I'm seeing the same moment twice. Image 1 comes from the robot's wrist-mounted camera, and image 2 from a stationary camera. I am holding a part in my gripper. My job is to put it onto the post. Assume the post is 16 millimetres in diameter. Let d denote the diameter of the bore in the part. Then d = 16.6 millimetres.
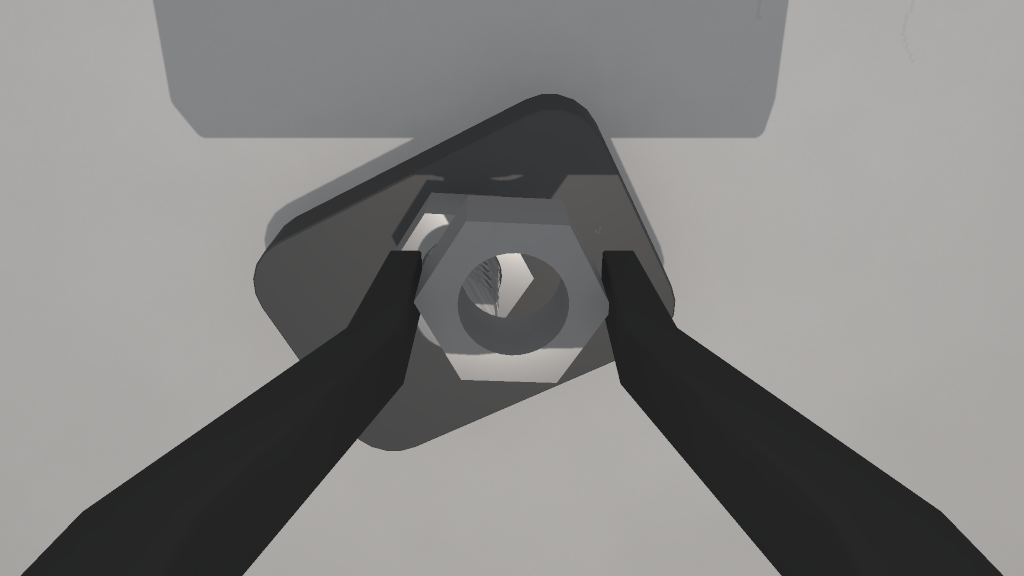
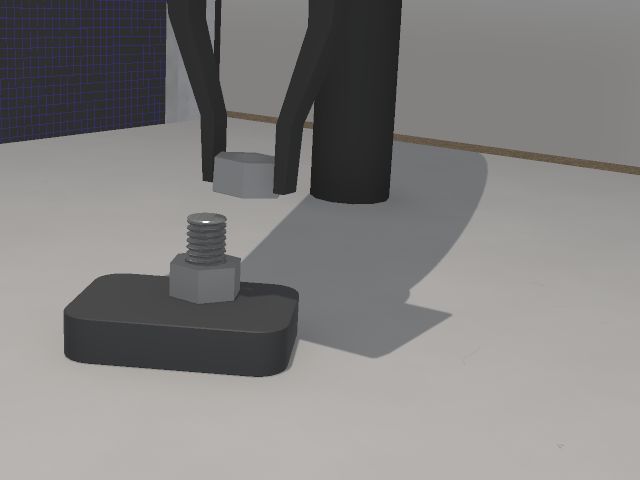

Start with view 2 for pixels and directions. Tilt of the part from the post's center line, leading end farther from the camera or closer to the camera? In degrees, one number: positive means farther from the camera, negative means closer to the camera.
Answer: -1

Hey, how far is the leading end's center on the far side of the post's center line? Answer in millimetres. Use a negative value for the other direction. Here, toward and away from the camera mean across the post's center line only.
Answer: +4.1

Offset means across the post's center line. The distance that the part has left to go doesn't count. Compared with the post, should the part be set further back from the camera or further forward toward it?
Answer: Further forward

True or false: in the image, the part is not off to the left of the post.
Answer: True

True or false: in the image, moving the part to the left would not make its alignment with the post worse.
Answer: True

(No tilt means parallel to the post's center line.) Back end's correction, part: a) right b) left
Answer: b

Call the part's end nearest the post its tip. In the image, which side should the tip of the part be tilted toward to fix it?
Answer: Right

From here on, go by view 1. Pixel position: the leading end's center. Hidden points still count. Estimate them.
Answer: [511, 272]

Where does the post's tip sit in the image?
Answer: [455, 314]

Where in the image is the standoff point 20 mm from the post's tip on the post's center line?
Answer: [447, 370]

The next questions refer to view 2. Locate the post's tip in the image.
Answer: [207, 216]

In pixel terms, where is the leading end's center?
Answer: [247, 191]

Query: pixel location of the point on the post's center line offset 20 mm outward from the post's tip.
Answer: [208, 166]

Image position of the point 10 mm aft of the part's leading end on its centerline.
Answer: [249, 166]

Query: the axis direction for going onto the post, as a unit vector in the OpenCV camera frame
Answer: [-0.05, 0.97, 0.25]

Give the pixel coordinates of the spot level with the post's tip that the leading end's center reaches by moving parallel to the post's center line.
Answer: [246, 215]

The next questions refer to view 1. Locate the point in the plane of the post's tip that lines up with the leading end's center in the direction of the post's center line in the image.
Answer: [511, 250]

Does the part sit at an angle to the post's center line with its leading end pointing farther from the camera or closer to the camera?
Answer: Farther

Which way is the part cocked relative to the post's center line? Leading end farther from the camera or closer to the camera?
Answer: Farther

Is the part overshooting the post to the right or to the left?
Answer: right

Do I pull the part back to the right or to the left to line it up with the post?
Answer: left
